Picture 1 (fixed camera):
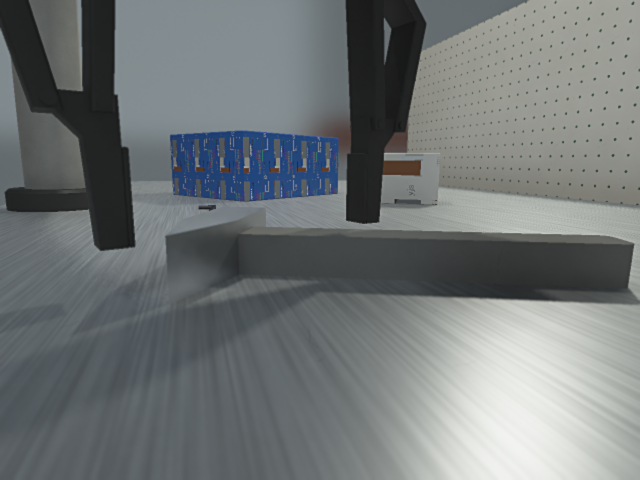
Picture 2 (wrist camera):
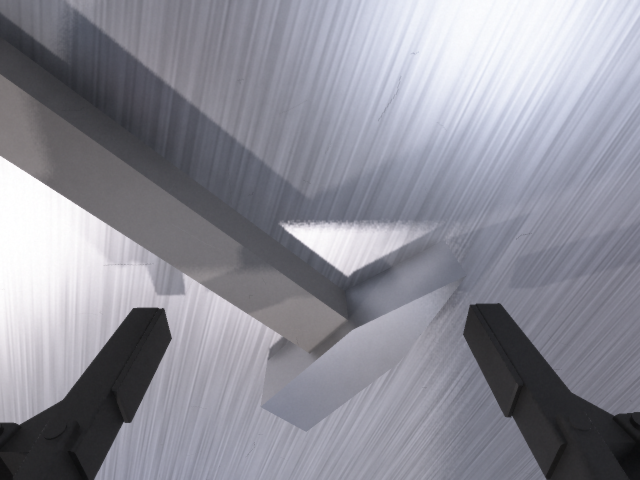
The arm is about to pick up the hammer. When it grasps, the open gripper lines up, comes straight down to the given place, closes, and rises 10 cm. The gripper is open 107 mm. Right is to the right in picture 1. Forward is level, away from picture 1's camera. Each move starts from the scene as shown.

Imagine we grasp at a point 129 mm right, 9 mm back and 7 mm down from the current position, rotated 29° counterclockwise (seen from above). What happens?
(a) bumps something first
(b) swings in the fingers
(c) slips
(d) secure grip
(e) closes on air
b

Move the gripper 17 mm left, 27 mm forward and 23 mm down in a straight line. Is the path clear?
No

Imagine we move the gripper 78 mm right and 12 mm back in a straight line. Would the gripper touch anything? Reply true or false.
true

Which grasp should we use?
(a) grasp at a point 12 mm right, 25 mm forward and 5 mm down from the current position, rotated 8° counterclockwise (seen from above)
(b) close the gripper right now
(b)

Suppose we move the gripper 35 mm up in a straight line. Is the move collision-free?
Yes.

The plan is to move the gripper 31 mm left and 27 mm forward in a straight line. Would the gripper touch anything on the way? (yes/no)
no

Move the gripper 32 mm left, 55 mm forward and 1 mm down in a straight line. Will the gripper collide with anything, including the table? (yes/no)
no
